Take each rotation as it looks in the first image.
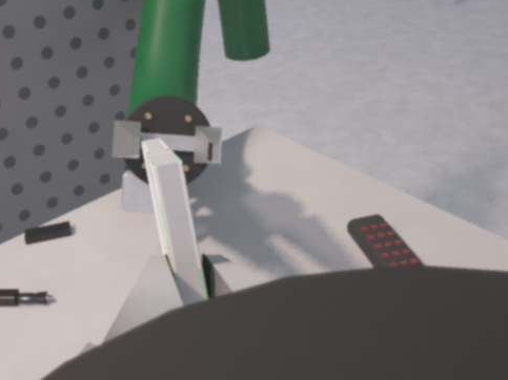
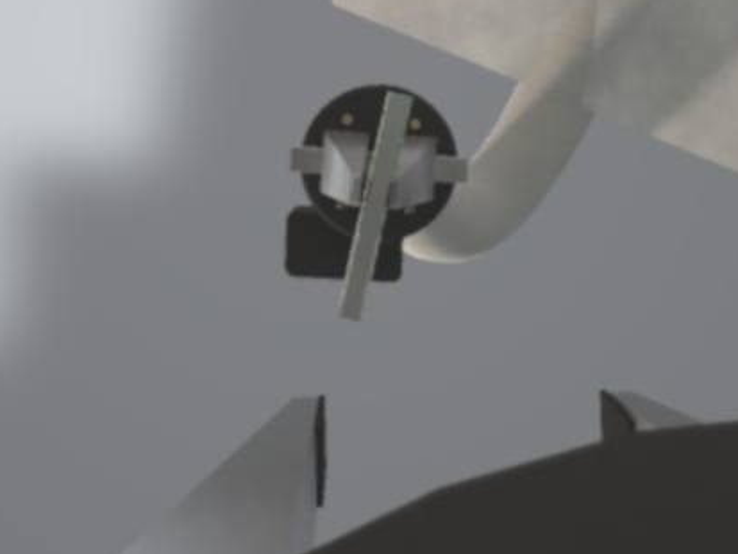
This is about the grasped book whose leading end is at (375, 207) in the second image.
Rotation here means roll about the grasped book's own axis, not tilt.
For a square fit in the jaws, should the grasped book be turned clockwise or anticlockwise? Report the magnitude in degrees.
Clockwise, 9.3°
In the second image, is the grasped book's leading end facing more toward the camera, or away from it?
Toward
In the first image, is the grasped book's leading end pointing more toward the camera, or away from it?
Away
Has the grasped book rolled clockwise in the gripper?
No
